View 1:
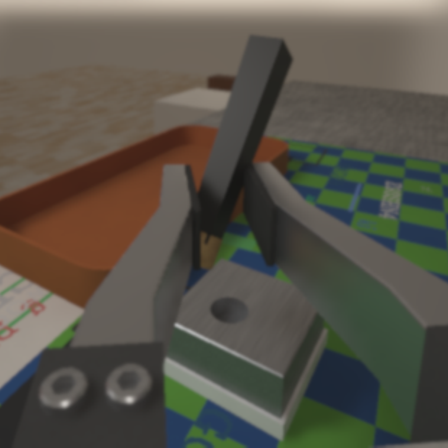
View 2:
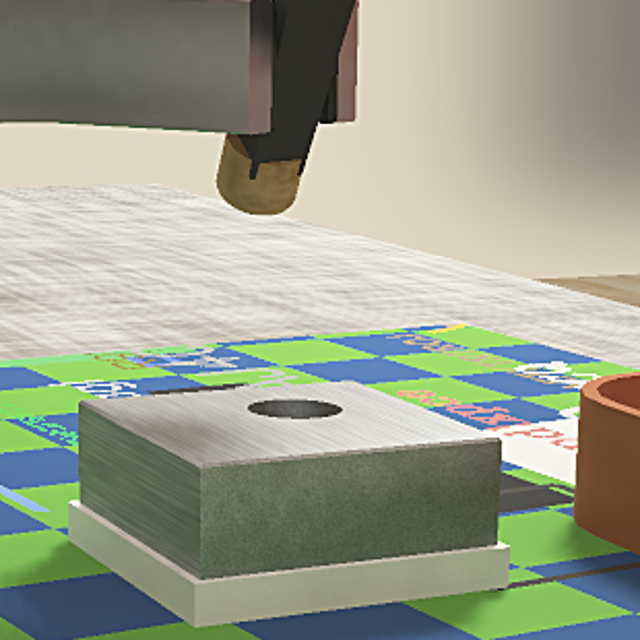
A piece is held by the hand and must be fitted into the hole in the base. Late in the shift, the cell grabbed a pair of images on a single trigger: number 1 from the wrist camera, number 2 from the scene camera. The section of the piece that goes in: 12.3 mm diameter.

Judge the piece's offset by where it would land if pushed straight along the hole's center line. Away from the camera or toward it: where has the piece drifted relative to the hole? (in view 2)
Away from it

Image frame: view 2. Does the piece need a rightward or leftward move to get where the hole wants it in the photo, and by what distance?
Rightward, 6.4 mm

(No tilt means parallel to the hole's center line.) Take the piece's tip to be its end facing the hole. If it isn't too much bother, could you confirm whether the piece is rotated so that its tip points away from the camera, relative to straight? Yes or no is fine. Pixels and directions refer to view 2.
Yes

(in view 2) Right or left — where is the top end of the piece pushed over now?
It is pushed over to the right.

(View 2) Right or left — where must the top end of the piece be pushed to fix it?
It must be pushed to the left.
